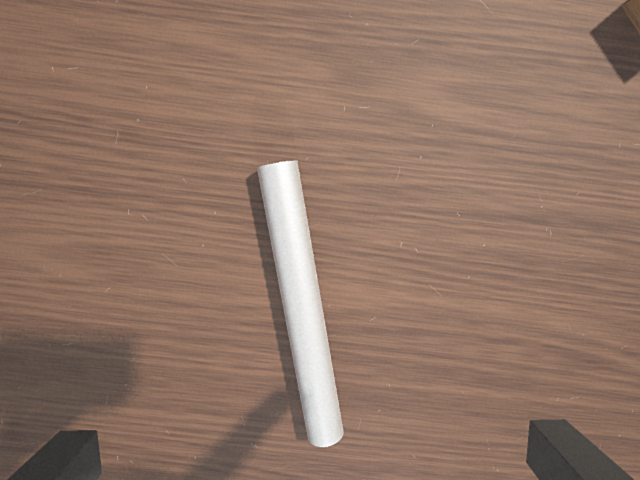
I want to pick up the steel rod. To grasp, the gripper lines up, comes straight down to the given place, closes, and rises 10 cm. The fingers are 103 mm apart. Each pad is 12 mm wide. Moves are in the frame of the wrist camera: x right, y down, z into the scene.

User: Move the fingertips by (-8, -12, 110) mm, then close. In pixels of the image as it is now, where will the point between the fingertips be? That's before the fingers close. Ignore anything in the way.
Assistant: (302, 313)

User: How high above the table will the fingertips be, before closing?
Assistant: 20 mm

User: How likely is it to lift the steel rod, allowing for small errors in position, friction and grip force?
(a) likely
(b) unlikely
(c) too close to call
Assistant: b
